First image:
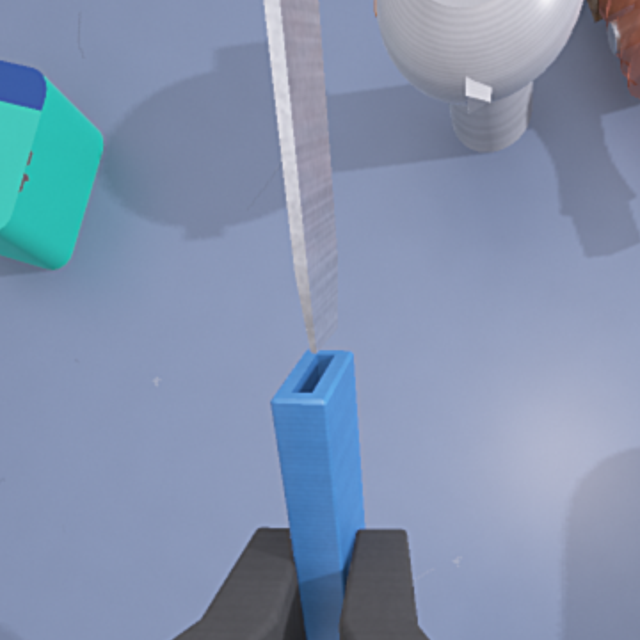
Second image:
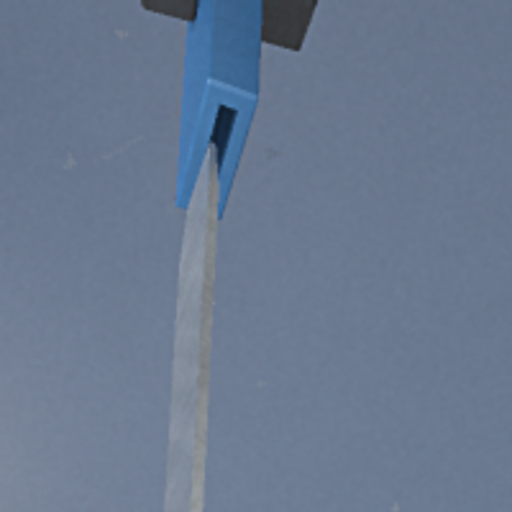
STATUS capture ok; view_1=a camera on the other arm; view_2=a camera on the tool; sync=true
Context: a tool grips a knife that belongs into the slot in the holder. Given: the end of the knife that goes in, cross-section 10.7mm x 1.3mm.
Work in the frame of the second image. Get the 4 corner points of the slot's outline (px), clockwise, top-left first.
[219, 103], [238, 110], [210, 204], [193, 199]

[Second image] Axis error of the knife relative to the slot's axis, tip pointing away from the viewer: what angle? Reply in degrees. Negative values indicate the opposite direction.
0

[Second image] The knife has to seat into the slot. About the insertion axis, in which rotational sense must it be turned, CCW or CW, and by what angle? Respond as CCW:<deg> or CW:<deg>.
CCW:3

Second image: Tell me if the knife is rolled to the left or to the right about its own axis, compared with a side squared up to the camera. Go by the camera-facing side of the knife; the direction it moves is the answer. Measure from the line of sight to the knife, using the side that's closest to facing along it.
Right

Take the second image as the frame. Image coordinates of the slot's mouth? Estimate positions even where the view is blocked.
[214, 156]

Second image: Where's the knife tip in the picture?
[201, 176]

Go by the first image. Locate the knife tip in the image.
[324, 340]

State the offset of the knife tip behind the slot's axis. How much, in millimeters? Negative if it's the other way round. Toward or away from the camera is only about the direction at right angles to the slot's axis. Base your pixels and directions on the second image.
-0.4

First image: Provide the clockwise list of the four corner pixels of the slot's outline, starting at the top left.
[316, 354], [335, 354], [312, 393], [291, 392]

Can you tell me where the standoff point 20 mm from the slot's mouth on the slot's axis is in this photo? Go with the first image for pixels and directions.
[293, 169]

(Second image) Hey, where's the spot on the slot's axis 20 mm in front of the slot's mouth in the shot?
[207, 289]

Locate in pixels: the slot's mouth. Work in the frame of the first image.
[314, 372]

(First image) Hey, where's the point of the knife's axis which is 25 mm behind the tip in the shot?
[298, 53]

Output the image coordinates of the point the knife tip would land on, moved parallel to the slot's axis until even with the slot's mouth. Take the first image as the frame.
[327, 373]

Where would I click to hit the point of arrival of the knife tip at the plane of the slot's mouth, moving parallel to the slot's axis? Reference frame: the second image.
[202, 152]
